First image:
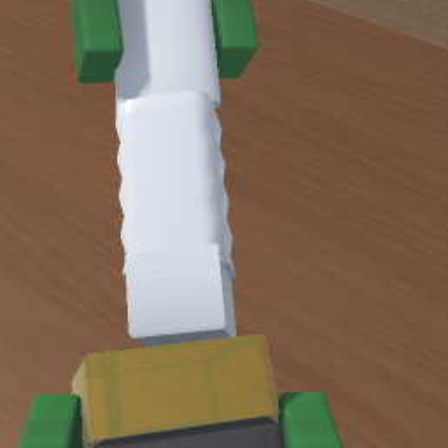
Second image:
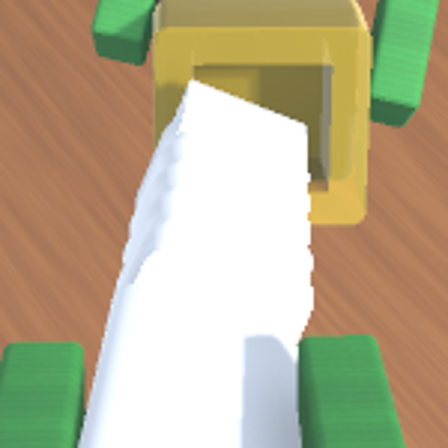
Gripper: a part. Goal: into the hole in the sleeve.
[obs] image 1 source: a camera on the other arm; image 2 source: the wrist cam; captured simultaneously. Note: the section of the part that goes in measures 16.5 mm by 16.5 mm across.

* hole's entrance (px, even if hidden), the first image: [162, 358]
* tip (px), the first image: [185, 340]
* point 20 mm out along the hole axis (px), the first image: [147, 247]
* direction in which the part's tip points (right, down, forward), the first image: [0.07, 0.93, -0.36]
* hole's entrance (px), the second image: [261, 129]
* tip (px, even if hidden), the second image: [225, 153]
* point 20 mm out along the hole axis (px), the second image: [270, 197]
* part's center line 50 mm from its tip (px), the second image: [205, 359]
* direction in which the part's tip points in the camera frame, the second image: [0.05, -0.24, 0.97]
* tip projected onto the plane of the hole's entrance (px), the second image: [224, 143]
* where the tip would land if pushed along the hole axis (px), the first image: [188, 356]

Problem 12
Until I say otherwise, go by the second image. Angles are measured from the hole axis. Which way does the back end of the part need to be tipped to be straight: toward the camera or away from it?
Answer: The back end needs to be tipped away from the camera.

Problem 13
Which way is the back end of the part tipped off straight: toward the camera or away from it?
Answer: The back end is tipped toward the camera.

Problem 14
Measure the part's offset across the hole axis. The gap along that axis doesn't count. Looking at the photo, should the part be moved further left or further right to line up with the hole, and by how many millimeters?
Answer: Further right, 5.2 mm

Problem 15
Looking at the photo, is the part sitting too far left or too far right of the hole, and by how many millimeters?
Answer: Too far left, 5.2 mm

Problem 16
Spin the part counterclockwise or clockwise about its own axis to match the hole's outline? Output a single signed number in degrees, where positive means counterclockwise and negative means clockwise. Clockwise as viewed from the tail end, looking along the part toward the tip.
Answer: 21.6

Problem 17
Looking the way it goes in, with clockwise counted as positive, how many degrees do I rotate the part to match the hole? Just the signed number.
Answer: -21.6

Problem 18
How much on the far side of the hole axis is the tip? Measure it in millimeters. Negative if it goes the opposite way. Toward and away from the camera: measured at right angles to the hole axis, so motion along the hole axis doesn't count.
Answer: 1.5

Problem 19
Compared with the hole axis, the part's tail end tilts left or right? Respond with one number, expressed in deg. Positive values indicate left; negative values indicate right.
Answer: 4.0

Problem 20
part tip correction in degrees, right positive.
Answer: -4.0

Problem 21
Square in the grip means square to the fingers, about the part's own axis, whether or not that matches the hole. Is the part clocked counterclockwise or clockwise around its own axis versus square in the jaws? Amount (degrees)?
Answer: clockwise, 22.5°
